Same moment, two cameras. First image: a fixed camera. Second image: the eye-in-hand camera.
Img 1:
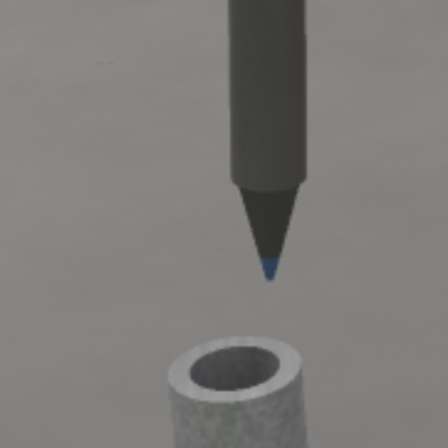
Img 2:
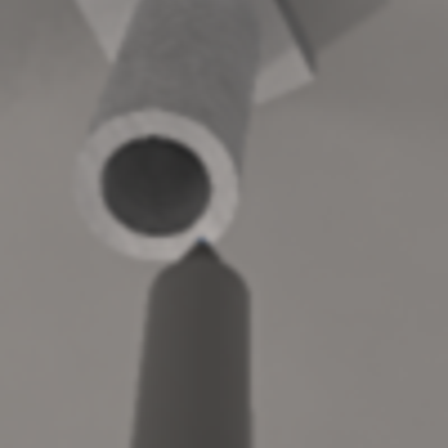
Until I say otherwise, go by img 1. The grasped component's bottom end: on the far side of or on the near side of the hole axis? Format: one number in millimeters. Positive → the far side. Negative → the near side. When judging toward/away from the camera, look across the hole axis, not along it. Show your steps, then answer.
Img 1: leading end at [270, 279], hole at [234, 368]
Img 2: leading end at [202, 240], hole at [156, 187]
Let g be the gap along the axis, d the offset away from img 1's camera, and s the offset to the right in img 1
s ≈ 6.1 mm
In img 1 it looks 11.7 mm out along the axis: 0.88 g + 0.47 d - 0.01 s = 11.7
In img 2 it looks 4.4 mm out along the axis: 0.42 g - 0.67 d - 0.61 s = 4.4
Solving: g = 14.9 mm, d = -2.8 mm
So: -2.8

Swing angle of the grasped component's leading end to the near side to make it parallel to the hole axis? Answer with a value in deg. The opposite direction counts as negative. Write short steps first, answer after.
Leading end at [270, 279]
30 mm back along its center line: [267, 82]
If it were straight, that would be at [254, 82]
The difference has a component of 0.8 px to the near side
At about 2.27 px/mm, that's 0.8 / 2.27 = 0.4 mm
Its rear end leans asin(0.4 / 30) = 1° that way, so its leading end points to the far side
So: 1

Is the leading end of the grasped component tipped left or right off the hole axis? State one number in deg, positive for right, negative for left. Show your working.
Leading end at [270, 279]
30 mm back along its center line: [267, 82]
If it were straight, that would be at [254, 82]
The difference has a component of 13.1 px right
At about 7.16 px/mm, that's 13.1 / 7.16 = 1.8 mm
Its rear end leans asin(1.8 / 30) = 3° that way, so its leading end points left
So: -3
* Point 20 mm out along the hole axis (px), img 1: [224, 242]
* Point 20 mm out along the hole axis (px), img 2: [136, 261]
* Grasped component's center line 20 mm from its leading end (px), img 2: [198, 321]
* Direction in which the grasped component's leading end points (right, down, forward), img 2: [-0.08, -0.45, 0.89]
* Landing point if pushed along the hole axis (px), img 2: [212, 187]
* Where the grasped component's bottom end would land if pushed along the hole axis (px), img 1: [277, 372]

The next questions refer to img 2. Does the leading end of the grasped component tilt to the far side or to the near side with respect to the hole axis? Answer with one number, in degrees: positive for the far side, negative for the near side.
2

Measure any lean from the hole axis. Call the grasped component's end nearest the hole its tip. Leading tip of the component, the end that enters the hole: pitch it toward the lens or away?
Toward the lens
